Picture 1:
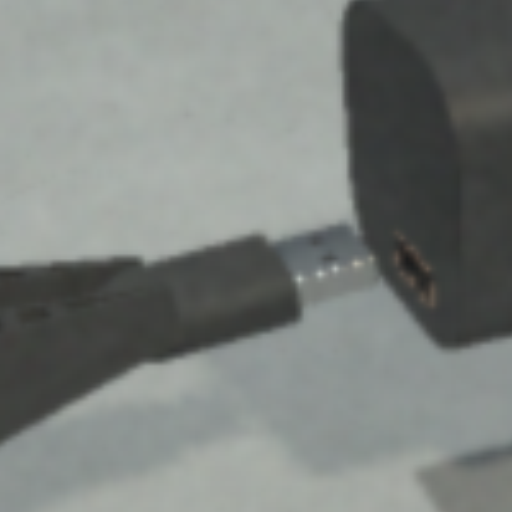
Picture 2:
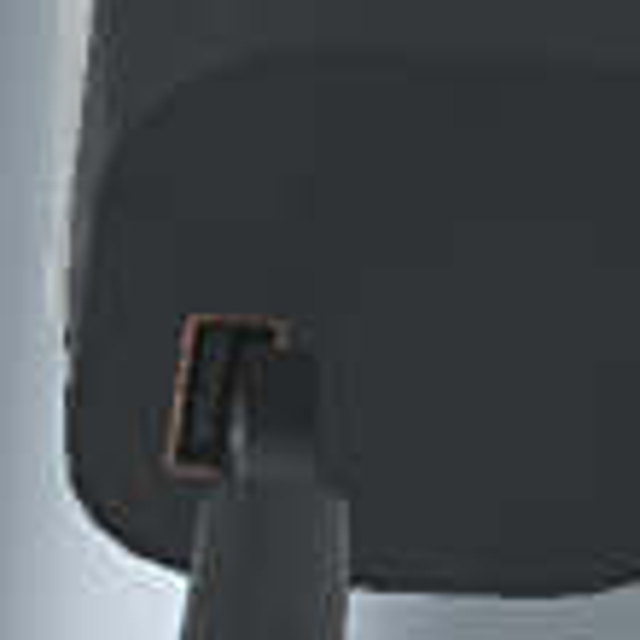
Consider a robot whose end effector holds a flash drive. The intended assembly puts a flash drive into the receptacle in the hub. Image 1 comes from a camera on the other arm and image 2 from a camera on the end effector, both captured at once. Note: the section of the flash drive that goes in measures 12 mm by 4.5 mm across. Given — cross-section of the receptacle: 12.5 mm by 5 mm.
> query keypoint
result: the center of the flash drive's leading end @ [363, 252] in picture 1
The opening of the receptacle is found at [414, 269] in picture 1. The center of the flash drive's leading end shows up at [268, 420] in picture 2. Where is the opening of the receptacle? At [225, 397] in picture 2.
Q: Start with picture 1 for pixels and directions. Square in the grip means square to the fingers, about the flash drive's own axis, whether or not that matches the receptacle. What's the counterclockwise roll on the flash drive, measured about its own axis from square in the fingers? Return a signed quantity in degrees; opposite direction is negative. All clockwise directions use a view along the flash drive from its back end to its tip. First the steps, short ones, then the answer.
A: Across its tip, its midline runs from [361, 238] to [364, 266]
Square in the fingers, that would run from [359, 237] to [366, 268]
So it's rolled about 18° clockwise
Answer: -18
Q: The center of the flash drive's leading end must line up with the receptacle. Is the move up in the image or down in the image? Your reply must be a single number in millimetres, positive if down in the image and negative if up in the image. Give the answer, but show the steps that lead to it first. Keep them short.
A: Tip at [363, 252], receptacle at [414, 269]
Gap along the axis ≈ 5.9 mm
Pushed straight in, it lands at [402, 244]
Its miss has a component of 26.8 px up in the image
Scale that way ≈ 7.14 px/mm
Offset = 26.8 / 7.14 = 3.8 mm
Answer: 3.8
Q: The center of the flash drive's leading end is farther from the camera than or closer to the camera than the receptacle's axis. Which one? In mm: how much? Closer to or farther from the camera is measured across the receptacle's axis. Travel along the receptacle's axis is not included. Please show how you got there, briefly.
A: Picture 1: tip at [363, 252], receptacle at [414, 269]
Picture 2: tip at [268, 420], receptacle at [225, 397]
Let g be the gap along the axis, d the offset away from picture 1's camera, and s the offset downward in picture 1
s ≈ -3.8 mm
In picture 1 it looks 6.5 mm out along the axis: 0.95 g + 0.3 d = 6.5
In picture 2 it looks 1.4 mm out along the axis: 0.72 g - 0.65 d + 0.26 s = 1.4
Solving: g = 5.9 mm, d = 2.9 mm
Answer: 2.9 mm farther
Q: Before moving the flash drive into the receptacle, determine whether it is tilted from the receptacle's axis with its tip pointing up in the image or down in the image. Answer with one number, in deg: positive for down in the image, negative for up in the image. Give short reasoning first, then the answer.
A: Tip at [363, 252]
20 mm back along its center line: [226, 291]
If it were straight, that would be at [224, 282]
The difference has a component of 9.4 px down in the image
At about 7.36 px/mm, that's 9.4 / 7.36 = 1.3 mm
Its back end leans asin(1.3 / 20) = 4° that way, so its tip points up in the image
Answer: -4
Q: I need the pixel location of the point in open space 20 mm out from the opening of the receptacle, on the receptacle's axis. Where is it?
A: [277, 299]
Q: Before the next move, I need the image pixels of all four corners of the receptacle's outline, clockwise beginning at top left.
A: [397, 234], [430, 273], [431, 305], [399, 265]
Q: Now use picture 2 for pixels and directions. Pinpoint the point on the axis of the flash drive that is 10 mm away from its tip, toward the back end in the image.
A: [262, 553]
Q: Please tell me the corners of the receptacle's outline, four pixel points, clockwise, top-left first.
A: [194, 319], [280, 324], [254, 471], [172, 467]
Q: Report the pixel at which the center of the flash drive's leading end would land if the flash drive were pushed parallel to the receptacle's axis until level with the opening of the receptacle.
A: [264, 346]
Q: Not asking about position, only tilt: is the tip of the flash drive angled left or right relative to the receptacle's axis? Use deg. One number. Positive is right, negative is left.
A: 4
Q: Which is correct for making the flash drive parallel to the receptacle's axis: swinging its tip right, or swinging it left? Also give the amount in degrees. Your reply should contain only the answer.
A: 4 degrees left
